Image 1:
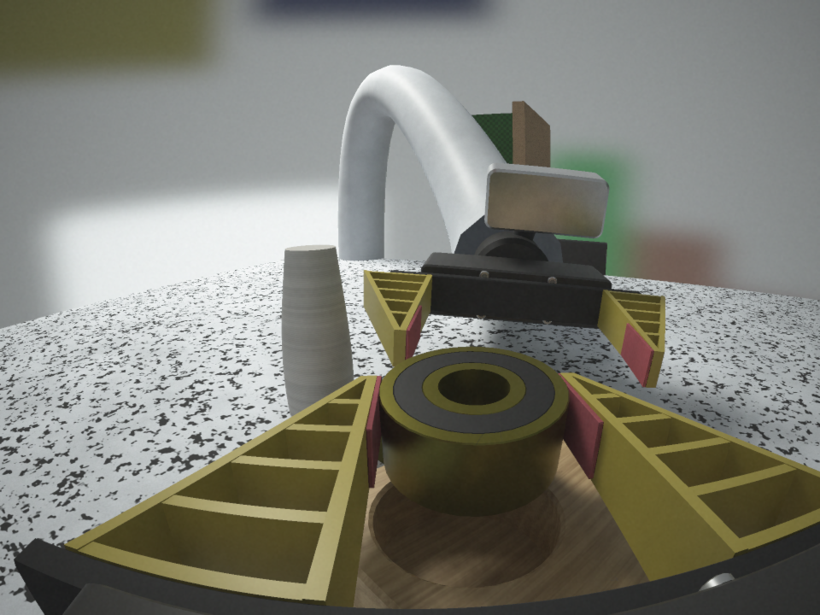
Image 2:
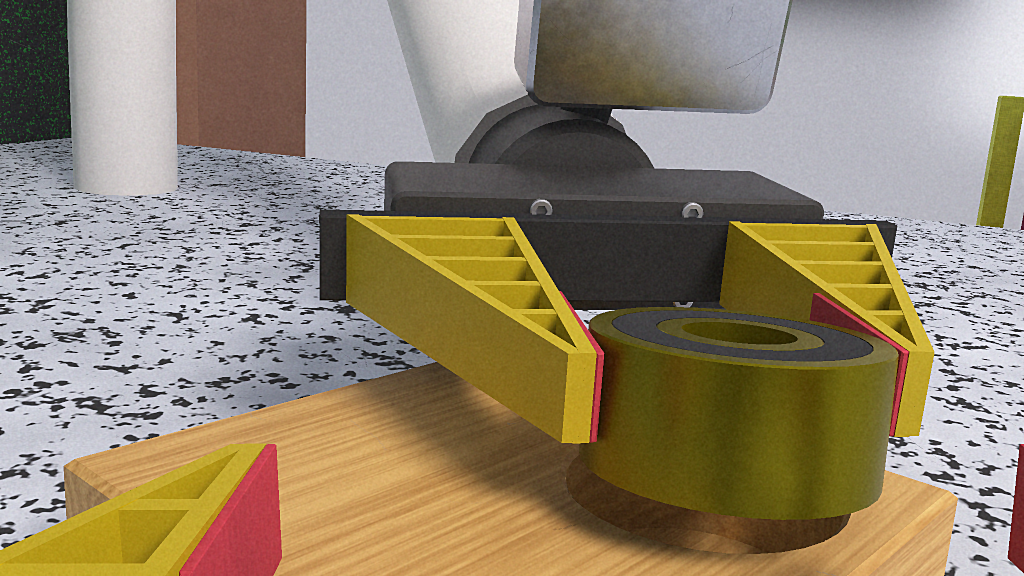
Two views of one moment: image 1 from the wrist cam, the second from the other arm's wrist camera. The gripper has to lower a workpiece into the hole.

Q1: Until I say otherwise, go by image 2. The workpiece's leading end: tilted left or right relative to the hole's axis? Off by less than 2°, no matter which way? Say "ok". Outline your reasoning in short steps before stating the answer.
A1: Leading end at x=726, y=463
20 mm back along its center line: x=738, y=336
If it were straight, that would be at x=740, y=339
The difference has a component of 2.4 px left
At about 6.86 px/mm, that's 2.4 / 6.86 = 0.3 mm
Its top leans asin(0.3 / 20) = 1° that way, so its leading end points right
Answer: ok
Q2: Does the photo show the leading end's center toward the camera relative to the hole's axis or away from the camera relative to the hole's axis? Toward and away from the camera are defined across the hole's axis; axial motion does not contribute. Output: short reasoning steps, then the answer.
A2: Image 2: leading end at x=726, y=463, hole at x=702, y=482
Image 1: leading end at x=471, y=453, hole at x=467, y=514
Let g be the gap along the axis, d the offset away from image 2's camera, and s the offset to the right in image 2
s ≈ 3.4 mm
In image 2 it looks 3.3 mm out along the axis: 0.91 g + 0.4 d = 3.3
In image 1 it looks 15.8 mm out along the axis: 0.75 g - 0.64 d + 0.16 s = 15.8
Solving: g = 9.3 mm, d = -12.9 mm
Answer: toward
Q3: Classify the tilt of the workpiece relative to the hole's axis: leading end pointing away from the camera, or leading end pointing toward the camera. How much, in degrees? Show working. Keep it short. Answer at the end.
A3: If it were straight, the workpiece would be seen about 67° from end-on
It's seen about 73° from end-on
Its top leans 73 - 67 = 6° away from the camera, so its leading end points toward the camera
Answer: toward, 6°
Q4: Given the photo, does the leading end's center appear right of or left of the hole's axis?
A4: right
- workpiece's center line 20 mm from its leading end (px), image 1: x=474, y=387
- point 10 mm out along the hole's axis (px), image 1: x=469, y=482
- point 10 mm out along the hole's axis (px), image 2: x=708, y=426
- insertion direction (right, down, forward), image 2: [-0.06, 0.97, 0.24]
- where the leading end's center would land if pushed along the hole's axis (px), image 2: x=719, y=519
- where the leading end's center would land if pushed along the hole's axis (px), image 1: x=469, y=482
